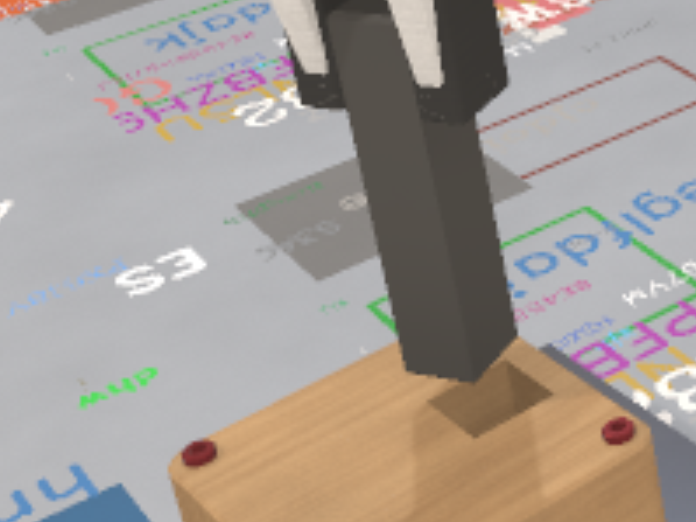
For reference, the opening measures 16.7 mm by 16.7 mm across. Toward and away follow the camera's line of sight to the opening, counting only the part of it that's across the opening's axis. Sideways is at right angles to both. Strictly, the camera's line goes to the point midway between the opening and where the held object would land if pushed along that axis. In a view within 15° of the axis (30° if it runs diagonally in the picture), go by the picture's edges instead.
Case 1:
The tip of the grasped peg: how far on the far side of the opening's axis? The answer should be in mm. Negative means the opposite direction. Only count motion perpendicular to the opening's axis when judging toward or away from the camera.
6.4

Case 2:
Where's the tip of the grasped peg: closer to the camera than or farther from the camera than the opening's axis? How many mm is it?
6.4 mm farther

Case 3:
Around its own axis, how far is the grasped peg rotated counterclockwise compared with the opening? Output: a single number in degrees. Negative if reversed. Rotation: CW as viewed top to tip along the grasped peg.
26.5

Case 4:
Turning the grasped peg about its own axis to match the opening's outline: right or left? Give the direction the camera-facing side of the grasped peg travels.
Left

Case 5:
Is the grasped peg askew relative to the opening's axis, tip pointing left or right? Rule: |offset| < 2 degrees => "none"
none
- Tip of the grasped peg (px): (463, 358)
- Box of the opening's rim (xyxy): [426, 359, 554, 439]
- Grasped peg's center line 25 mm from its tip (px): (439, 241)

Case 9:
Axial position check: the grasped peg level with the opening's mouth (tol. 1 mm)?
No
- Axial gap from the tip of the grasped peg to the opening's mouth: 5.5 mm
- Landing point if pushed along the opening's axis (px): (468, 383)
